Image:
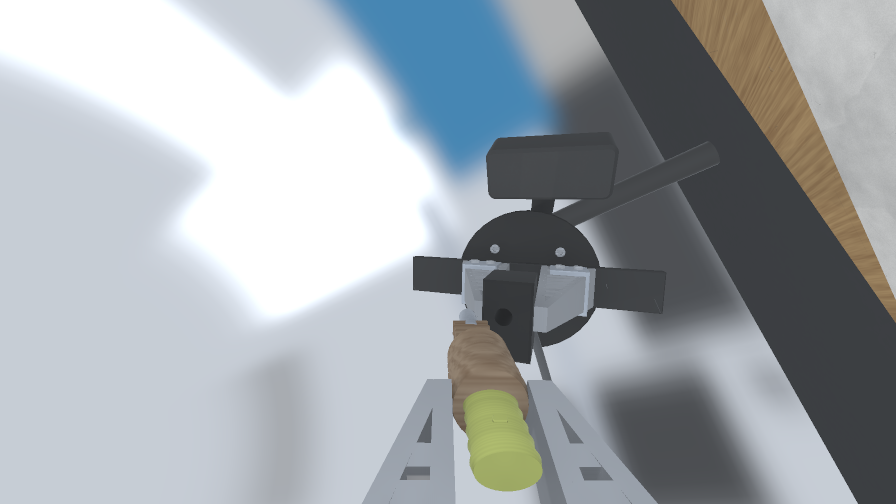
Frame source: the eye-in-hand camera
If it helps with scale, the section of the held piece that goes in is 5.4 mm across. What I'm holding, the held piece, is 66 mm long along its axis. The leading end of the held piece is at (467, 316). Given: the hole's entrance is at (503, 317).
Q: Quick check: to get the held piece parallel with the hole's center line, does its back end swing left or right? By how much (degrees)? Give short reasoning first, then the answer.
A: Tip at (467, 316)
50 mm back along its center line: (489, 401)
If it were straight, that would be at (399, 394)
The difference has a component of 87.0 px right
At about 5.34 px/mm, that's 87.0 / 5.34 = 16.3 mm
Its back end leans asin(16.3 / 50) = 19° that way, so its tip points left
Answer: left, 19°
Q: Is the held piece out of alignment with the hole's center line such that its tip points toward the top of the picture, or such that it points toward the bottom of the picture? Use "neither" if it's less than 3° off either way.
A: neither
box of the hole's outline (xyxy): [494, 308, 512, 326]
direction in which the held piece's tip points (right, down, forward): [-0.02, -0.10, 0.99]
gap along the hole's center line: 1.0 mm
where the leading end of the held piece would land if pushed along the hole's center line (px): (467, 315)
